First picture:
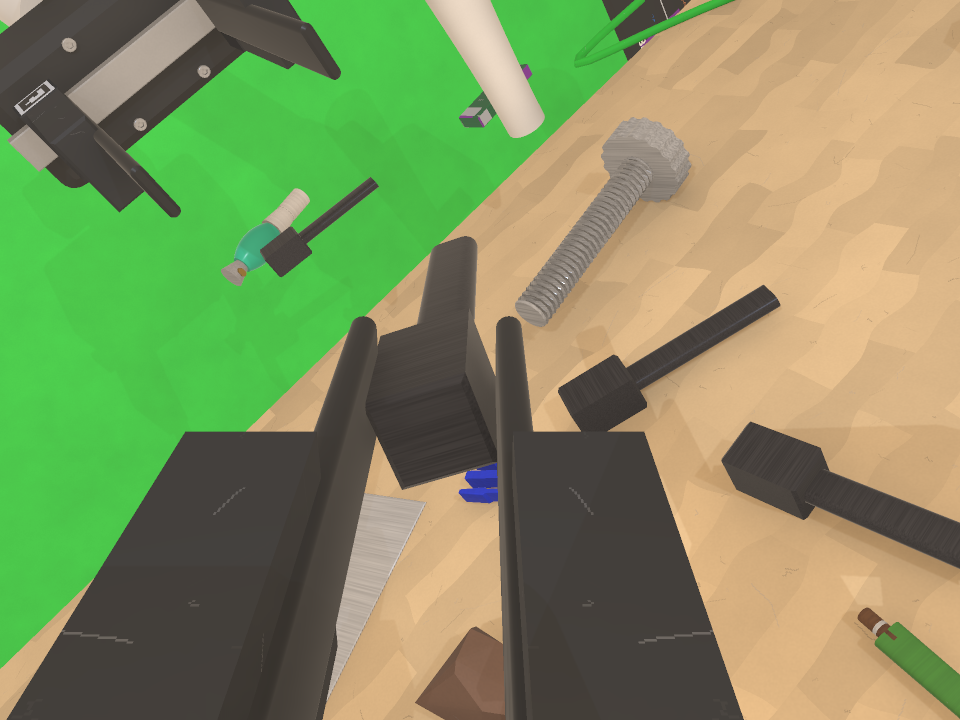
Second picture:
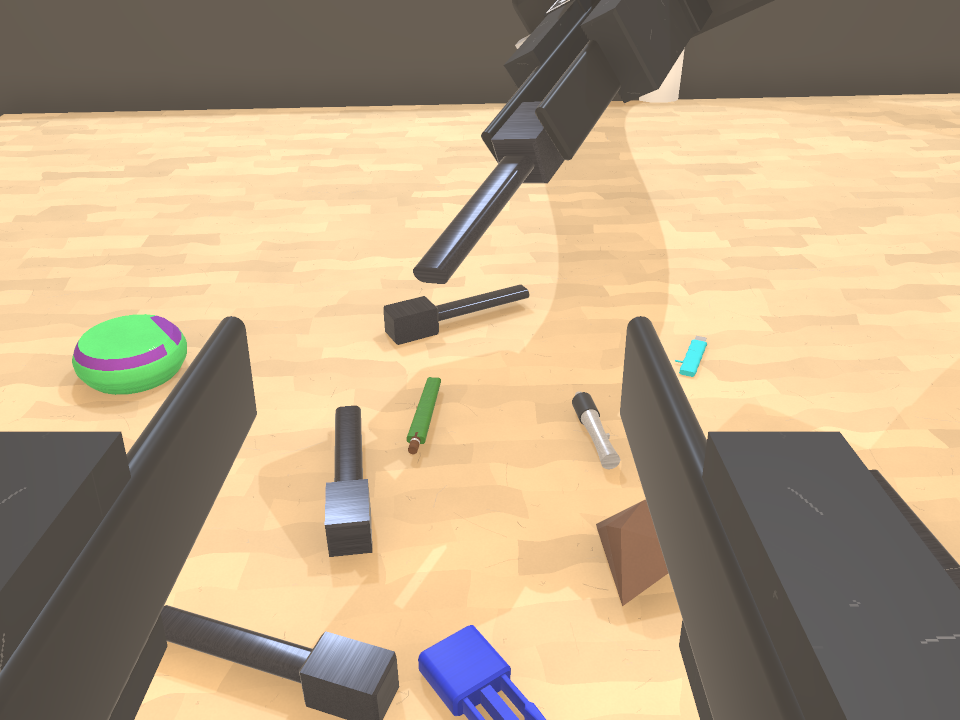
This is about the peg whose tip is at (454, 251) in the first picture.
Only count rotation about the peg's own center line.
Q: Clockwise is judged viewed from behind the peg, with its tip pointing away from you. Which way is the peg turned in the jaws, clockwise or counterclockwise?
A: Counterclockwise
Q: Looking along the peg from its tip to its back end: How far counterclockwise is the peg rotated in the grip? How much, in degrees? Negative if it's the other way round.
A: -19
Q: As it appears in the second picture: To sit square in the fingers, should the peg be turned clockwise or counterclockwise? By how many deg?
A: Counterclockwise, 19 degrees
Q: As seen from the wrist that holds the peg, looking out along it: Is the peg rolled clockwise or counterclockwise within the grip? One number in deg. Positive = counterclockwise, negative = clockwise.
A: 19
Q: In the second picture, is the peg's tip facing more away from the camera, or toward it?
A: Toward
